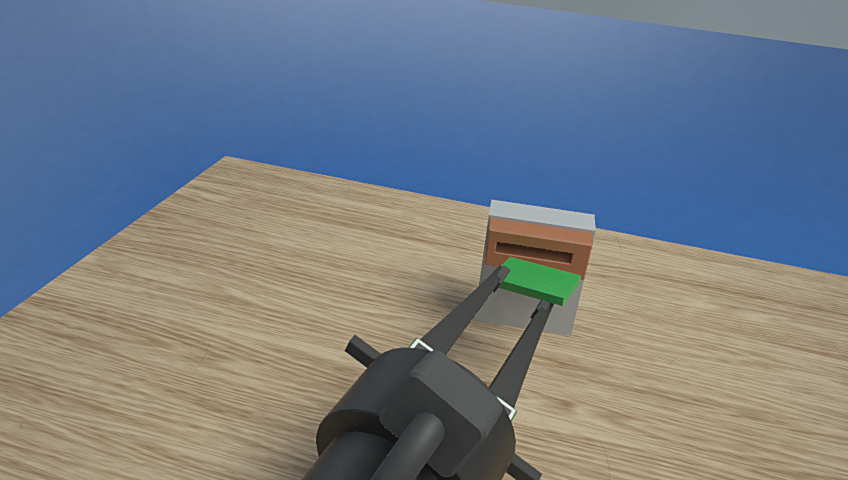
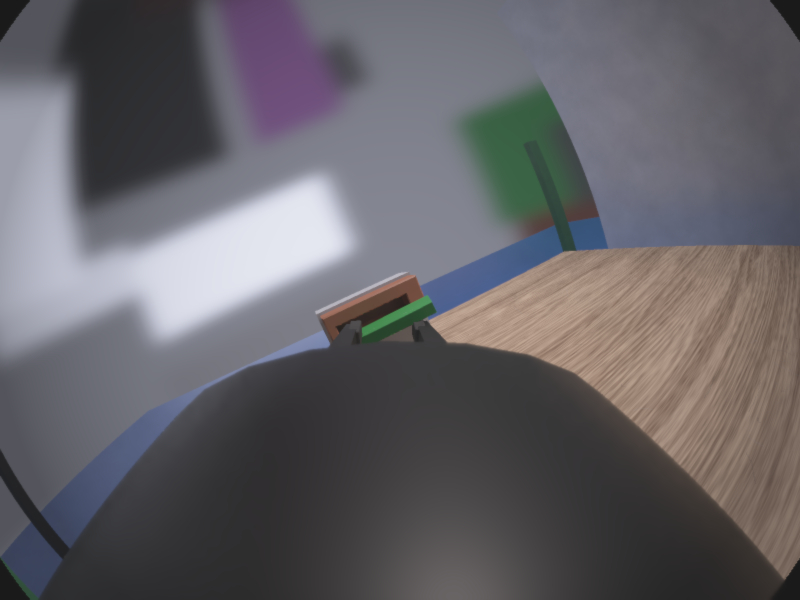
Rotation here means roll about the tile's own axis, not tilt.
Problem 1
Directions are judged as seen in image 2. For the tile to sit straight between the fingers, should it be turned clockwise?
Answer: Yes
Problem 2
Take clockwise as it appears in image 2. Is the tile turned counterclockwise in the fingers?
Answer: Yes
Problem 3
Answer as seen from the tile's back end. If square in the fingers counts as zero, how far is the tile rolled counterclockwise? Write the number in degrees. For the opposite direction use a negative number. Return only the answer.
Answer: 25
